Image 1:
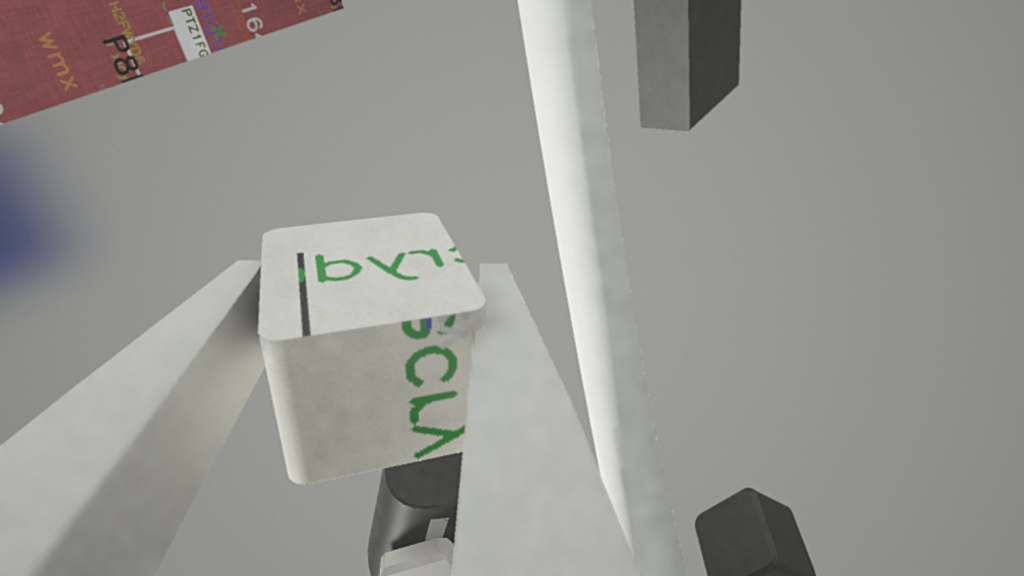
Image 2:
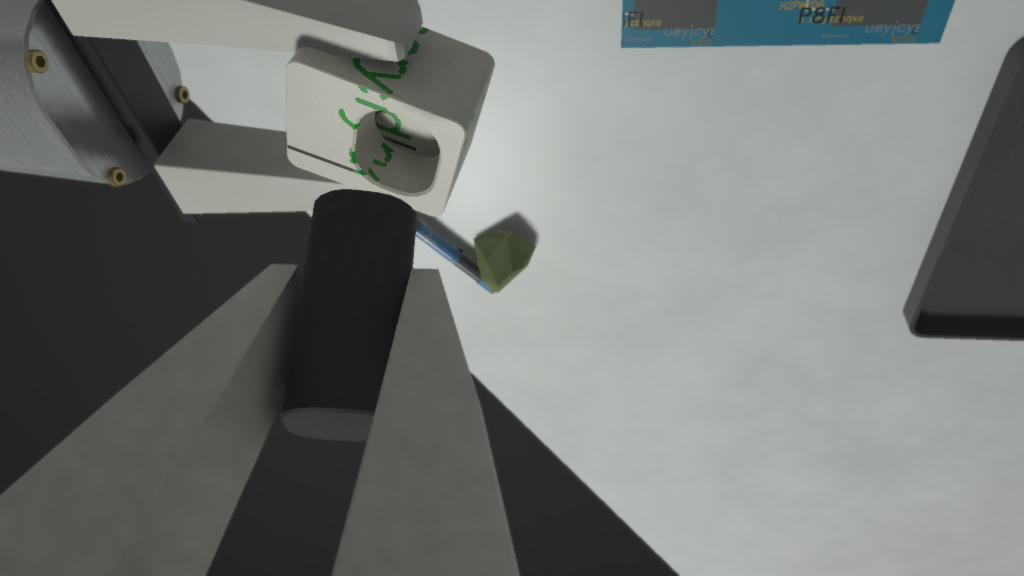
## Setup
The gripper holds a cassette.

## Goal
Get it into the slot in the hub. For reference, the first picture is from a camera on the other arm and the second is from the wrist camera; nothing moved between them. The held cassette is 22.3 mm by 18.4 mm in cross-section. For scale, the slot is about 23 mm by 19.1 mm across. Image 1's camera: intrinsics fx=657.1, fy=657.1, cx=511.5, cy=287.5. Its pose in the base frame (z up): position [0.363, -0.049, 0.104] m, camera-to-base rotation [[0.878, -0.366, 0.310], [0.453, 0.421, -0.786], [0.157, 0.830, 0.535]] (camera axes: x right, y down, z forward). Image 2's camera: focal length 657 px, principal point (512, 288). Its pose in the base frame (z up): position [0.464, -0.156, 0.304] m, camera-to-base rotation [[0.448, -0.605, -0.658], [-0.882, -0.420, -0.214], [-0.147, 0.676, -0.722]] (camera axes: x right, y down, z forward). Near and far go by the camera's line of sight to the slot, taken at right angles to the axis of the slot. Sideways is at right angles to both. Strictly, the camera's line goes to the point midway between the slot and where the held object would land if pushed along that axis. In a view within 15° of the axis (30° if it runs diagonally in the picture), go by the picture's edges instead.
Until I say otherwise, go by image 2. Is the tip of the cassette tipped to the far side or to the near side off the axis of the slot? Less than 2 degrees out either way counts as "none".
Near side

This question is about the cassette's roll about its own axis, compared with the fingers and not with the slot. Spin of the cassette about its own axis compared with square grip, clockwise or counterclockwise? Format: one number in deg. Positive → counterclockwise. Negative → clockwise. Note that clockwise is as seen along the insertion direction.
-9.8

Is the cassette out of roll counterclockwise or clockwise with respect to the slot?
Counterclockwise

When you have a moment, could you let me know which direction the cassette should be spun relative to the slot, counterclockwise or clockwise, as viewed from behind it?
Clockwise

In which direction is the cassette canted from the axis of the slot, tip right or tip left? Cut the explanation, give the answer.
Left

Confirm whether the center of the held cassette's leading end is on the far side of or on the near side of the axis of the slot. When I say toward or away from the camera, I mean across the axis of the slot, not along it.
Near side
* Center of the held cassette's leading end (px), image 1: (436, 467)
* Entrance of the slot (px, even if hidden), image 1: (373, 374)
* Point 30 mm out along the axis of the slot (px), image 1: (387, 491)
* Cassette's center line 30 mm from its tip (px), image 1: (417, 537)
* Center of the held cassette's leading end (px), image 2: (365, 221)
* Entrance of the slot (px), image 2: (395, 156)
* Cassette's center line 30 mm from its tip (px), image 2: (347, 376)
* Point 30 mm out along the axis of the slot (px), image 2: (346, 255)
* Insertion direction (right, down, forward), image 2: [0.23, -0.77, 0.59]
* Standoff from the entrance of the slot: 29.0 mm
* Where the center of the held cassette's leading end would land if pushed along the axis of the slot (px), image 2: (414, 123)
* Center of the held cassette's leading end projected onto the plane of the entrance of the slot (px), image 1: (429, 357)
